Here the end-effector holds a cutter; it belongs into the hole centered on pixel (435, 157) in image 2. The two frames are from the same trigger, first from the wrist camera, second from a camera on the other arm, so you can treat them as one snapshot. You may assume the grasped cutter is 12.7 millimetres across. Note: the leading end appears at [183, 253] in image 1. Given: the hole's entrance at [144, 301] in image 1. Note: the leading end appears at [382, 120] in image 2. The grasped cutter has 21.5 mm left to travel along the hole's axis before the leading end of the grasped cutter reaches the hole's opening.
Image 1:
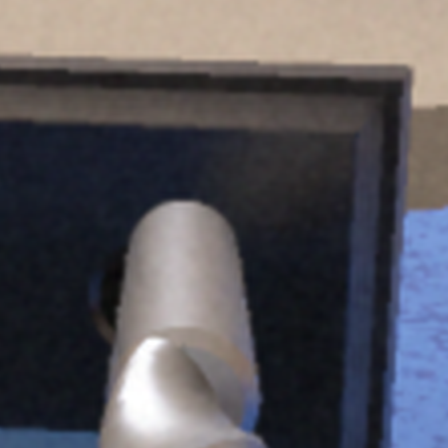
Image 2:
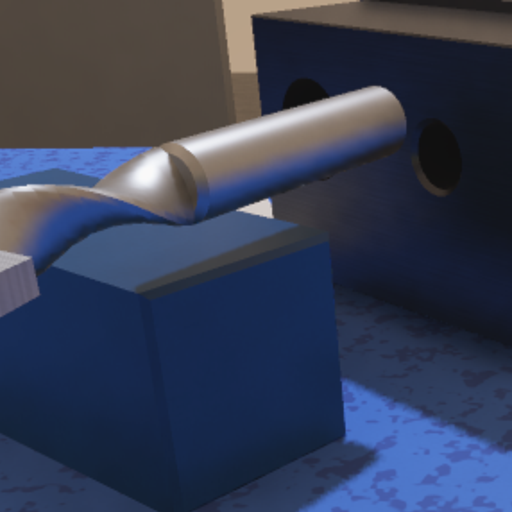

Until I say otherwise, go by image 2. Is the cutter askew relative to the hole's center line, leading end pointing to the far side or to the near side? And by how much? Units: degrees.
far side, 13 deg

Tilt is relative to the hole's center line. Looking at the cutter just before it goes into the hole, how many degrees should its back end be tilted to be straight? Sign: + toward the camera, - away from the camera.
-13°

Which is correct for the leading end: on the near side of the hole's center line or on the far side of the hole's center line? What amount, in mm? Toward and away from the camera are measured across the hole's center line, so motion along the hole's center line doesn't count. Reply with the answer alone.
near side, 13.3 mm

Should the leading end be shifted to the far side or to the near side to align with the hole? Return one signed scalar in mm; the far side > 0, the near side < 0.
13.3

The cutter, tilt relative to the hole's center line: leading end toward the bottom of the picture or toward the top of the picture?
up

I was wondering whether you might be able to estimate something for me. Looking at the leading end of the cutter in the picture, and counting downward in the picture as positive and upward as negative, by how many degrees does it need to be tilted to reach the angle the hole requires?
+4°
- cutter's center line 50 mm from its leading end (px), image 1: [183, 396]
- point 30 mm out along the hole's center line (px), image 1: [78, 367]
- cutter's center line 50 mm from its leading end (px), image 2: [183, 183]
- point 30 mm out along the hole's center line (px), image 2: [317, 185]
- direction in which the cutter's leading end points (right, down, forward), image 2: [0.55, -0.39, 0.74]
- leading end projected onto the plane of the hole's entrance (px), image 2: [468, 102]
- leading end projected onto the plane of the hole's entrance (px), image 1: [221, 216]

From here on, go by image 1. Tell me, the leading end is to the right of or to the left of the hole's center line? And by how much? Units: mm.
right, 10.4 mm

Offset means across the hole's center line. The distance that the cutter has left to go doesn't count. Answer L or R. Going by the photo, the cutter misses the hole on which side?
R

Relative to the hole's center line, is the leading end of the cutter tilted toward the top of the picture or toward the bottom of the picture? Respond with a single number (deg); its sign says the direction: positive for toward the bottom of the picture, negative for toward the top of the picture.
0
